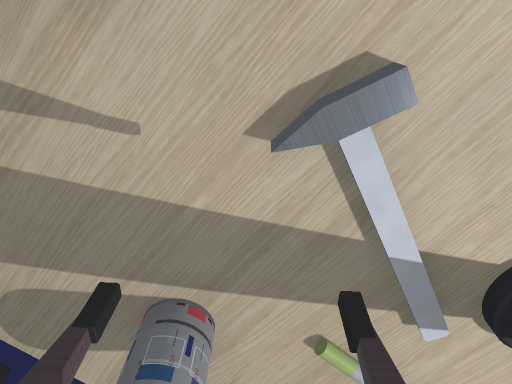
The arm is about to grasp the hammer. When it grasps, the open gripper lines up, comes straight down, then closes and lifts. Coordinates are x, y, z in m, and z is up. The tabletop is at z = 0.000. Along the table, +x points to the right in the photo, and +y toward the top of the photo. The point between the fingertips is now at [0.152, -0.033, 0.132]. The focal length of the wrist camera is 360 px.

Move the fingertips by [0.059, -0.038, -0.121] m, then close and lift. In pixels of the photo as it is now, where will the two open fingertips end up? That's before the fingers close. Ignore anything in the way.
[268, 219] and [383, 223]

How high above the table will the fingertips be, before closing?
0.011 m

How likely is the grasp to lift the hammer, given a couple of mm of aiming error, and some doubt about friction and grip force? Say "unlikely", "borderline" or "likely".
unlikely
